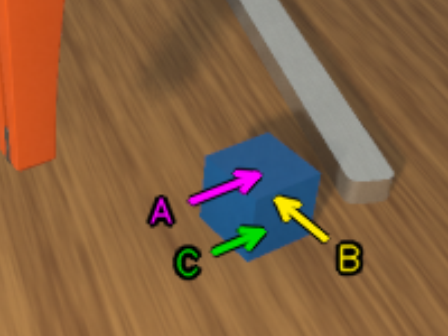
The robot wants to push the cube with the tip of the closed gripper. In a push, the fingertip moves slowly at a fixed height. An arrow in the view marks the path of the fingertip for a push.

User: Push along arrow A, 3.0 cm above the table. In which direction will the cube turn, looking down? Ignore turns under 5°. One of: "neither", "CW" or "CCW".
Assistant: neither
